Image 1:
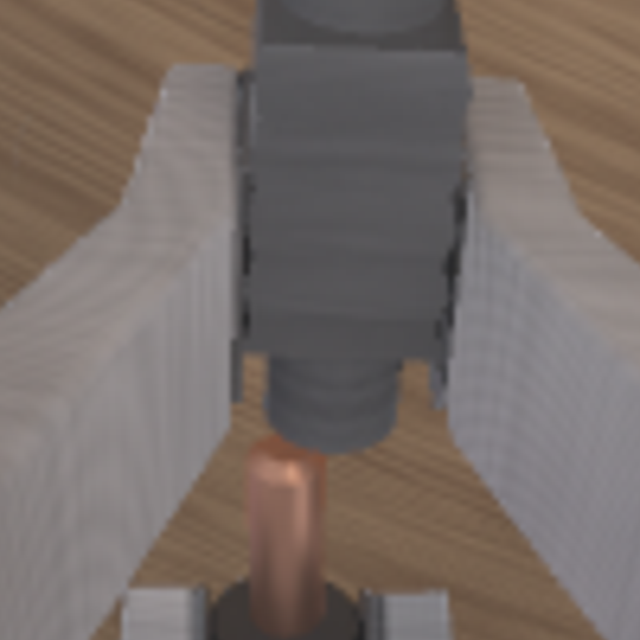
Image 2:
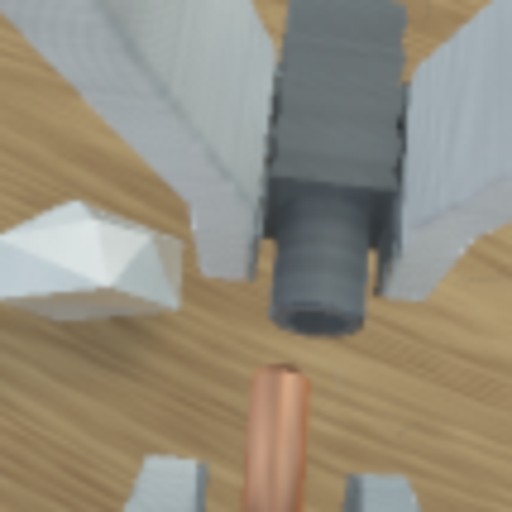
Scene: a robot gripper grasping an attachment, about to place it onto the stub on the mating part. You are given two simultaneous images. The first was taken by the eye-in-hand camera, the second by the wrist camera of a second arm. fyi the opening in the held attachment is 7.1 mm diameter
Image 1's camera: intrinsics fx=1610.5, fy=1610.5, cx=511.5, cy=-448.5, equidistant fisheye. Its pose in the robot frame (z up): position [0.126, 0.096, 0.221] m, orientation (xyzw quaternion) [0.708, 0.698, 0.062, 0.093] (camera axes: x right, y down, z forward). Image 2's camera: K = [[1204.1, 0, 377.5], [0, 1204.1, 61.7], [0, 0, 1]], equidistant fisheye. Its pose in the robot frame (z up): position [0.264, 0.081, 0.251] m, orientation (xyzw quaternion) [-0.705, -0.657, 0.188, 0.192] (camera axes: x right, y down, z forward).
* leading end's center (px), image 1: (330, 412)
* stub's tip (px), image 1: (286, 447)
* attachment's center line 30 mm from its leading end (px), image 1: (351, 111)
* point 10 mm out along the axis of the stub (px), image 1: (288, 361)
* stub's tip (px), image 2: (281, 369)
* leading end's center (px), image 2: (316, 322)
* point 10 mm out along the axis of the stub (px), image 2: (287, 287)
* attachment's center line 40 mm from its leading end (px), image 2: (341, 29)
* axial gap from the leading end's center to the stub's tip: 0.0055 m
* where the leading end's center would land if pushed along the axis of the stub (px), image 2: (313, 368)
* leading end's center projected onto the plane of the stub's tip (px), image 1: (328, 459)
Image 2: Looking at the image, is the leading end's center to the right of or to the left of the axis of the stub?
right
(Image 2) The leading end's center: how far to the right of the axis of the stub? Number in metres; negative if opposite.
0.0036
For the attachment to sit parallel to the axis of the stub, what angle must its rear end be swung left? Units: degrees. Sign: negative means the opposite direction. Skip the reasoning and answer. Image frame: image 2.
1
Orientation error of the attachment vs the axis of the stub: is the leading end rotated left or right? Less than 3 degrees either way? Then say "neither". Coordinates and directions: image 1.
neither
